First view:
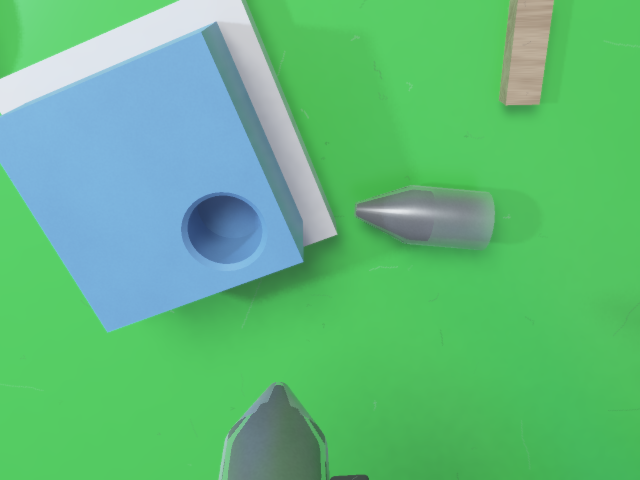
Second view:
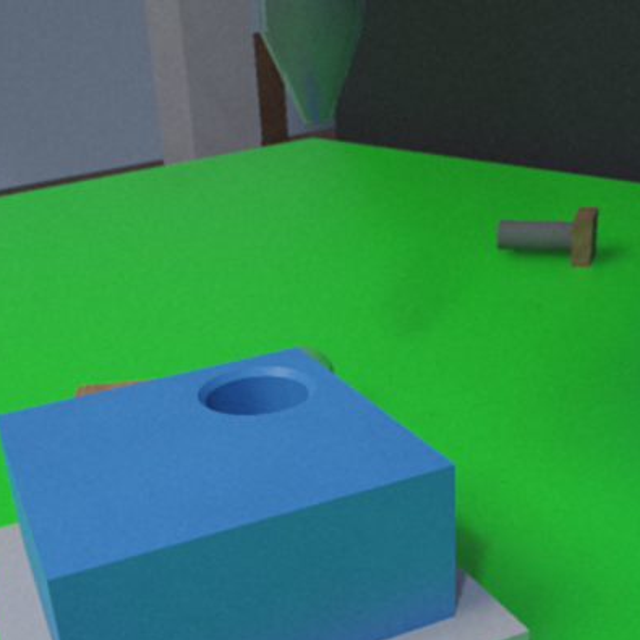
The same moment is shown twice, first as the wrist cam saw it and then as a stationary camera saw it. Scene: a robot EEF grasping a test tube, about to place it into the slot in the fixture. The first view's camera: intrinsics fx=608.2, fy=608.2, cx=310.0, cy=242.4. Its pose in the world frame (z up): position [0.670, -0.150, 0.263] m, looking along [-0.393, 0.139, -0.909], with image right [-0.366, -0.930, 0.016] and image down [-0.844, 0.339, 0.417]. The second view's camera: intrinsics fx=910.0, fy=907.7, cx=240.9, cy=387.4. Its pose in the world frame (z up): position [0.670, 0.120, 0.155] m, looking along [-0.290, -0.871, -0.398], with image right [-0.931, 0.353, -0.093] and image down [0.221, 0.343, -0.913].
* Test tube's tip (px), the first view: (278, 391)
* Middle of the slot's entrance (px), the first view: (224, 232)
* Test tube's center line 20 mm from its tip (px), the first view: (276, 440)
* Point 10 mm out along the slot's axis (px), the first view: (221, 244)
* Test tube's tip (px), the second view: (317, 122)
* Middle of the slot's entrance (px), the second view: (256, 389)
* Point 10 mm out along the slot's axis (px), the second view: (253, 355)
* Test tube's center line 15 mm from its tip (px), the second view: (313, 62)
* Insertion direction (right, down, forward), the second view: [0.09, 0.91, 0.40]
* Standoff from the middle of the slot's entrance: 65 mm
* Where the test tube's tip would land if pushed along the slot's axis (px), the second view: (330, 353)
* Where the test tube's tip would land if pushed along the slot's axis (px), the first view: (284, 283)

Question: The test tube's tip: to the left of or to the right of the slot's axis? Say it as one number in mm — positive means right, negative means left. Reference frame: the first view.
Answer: +25

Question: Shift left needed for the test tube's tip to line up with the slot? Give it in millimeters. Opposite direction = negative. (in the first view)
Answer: +25

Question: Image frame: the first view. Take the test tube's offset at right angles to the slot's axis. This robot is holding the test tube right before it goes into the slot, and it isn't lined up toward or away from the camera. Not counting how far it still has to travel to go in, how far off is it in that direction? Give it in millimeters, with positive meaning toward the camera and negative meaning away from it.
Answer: -17 mm

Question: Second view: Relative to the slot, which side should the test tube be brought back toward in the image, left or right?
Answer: Left

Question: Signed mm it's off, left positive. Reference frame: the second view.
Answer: -21 mm

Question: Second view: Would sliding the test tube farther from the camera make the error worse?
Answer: Yes

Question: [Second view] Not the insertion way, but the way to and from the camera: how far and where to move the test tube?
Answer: 22 mm closer to the camera
